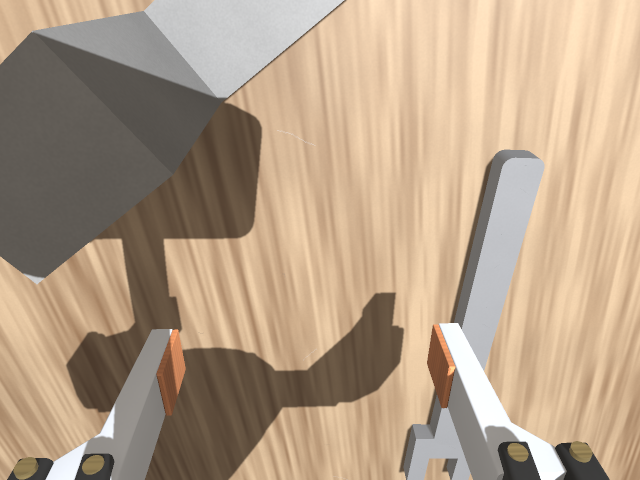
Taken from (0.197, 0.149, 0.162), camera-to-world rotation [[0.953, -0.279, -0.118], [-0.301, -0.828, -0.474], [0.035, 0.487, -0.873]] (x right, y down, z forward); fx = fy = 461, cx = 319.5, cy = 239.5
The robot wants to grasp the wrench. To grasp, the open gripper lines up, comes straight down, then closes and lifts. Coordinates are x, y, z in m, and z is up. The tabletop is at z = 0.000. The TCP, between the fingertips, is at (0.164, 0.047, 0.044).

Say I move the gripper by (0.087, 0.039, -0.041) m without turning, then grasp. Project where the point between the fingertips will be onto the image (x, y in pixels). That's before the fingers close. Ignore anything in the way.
(507, 123)

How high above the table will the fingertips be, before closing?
0.004 m

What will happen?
The fingers miss it, and close on air.

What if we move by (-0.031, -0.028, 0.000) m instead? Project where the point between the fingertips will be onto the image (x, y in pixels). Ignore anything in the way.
(251, 421)

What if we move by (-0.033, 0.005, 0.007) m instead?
(206, 376)
